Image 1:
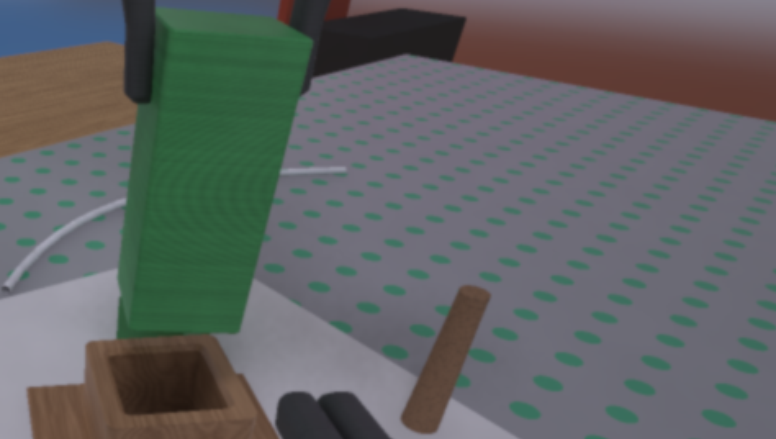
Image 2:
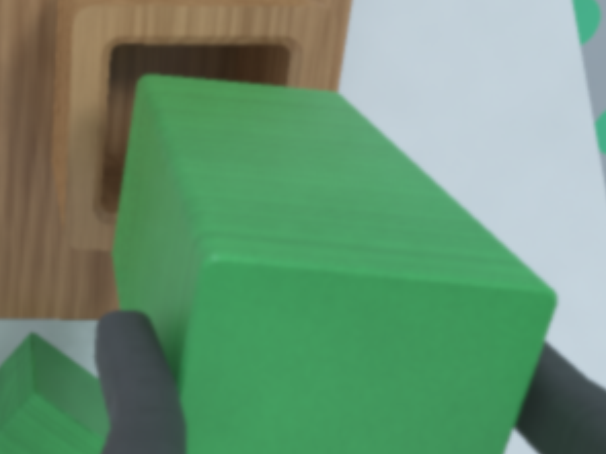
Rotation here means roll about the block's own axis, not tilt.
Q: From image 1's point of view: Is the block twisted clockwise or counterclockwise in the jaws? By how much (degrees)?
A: 4.3° clockwise
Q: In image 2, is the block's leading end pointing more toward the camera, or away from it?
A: away
